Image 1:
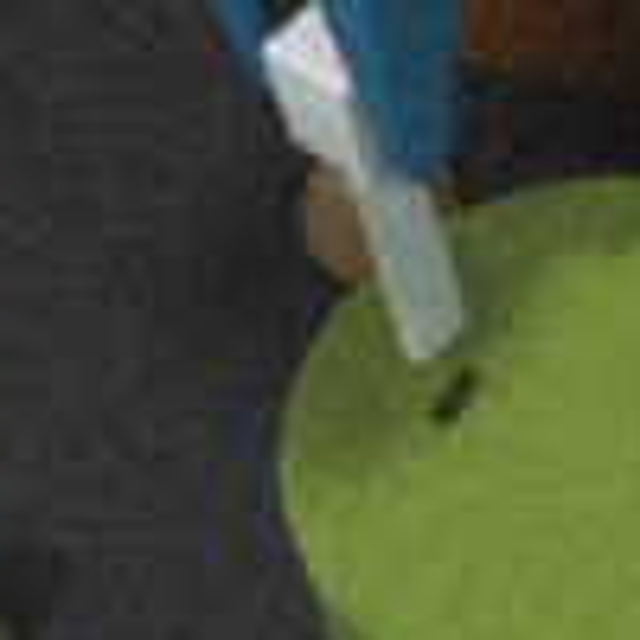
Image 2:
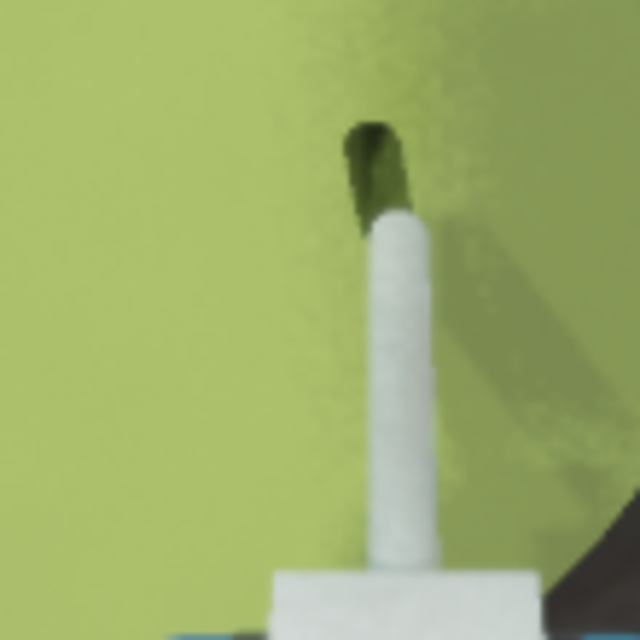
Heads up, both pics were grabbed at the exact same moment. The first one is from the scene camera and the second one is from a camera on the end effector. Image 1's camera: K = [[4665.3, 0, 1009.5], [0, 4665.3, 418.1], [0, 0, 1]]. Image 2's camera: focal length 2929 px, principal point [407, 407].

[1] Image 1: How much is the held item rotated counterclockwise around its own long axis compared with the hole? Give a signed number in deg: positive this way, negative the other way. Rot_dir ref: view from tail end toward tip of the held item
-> -10
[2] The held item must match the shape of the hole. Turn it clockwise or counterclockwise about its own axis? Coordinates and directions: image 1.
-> counterclockwise
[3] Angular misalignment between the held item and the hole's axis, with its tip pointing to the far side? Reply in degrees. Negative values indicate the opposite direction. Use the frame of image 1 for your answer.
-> 0
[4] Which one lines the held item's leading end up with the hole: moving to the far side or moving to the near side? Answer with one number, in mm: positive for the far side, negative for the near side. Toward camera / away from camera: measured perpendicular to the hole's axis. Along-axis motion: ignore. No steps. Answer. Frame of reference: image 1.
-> -1.2
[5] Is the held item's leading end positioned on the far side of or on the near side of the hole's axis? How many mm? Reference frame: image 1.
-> 1.2 mm to the far side
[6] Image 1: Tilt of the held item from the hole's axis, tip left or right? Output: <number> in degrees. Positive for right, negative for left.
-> 0
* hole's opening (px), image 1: [456, 396]
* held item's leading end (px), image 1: [435, 337]
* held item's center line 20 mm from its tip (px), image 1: [404, 235]
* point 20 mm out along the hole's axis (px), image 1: [427, 298]
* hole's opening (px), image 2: [379, 185]
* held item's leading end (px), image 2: [398, 273]
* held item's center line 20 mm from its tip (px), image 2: [401, 455]
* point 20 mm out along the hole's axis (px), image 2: [376, 348]
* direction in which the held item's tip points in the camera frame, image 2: [-0.01, -0.53, 0.84]
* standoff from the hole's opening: 10.7 mm
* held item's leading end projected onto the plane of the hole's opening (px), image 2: [399, 190]
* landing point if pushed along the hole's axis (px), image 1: [451, 389]
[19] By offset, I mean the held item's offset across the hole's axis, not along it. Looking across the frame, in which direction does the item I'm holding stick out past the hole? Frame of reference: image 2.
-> To the right.
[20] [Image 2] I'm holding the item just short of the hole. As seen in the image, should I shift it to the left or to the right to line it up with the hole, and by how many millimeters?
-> To the left, 1.2 mm
